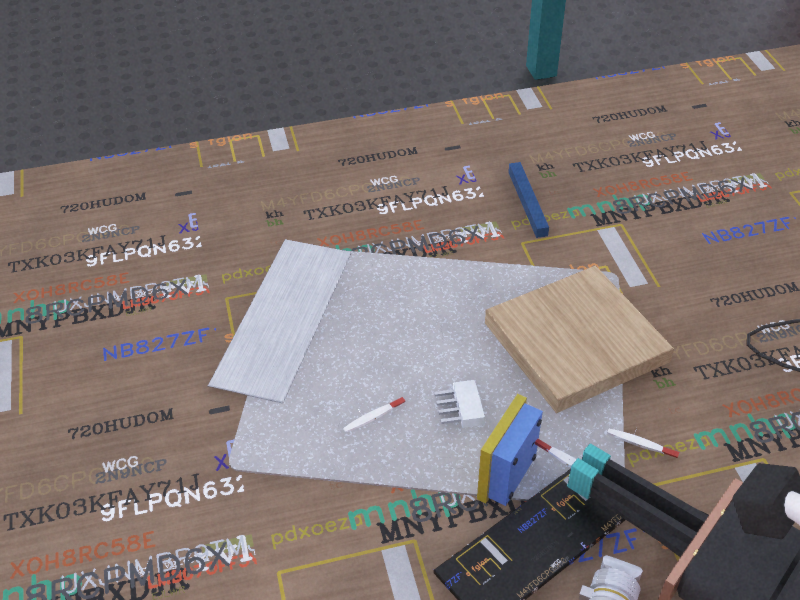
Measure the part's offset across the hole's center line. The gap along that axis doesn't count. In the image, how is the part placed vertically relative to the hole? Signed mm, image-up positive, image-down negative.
+2.6 mm
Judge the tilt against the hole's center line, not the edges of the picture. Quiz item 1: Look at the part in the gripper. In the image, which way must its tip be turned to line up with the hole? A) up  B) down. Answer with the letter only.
B
